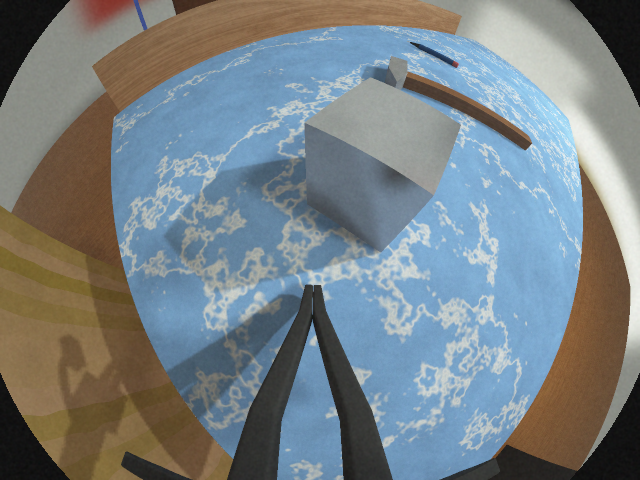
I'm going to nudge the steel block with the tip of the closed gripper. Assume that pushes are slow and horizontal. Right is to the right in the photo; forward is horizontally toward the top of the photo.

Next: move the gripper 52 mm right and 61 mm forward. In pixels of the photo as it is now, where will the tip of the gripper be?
(390, 198)

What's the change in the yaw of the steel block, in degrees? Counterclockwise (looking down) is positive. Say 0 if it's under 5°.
35

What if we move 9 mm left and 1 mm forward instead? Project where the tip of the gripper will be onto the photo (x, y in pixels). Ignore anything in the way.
(296, 288)
